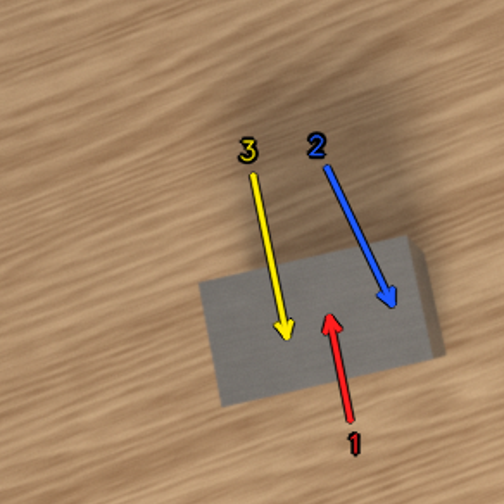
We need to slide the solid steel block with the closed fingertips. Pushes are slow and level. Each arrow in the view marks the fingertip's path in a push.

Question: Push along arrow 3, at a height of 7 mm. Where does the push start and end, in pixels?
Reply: From (253, 175) to (286, 336)

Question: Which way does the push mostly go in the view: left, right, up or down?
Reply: down

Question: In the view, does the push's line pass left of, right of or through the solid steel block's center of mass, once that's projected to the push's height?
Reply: Left of it

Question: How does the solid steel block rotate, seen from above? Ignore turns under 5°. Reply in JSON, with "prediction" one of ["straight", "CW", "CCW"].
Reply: {"prediction": "CCW"}
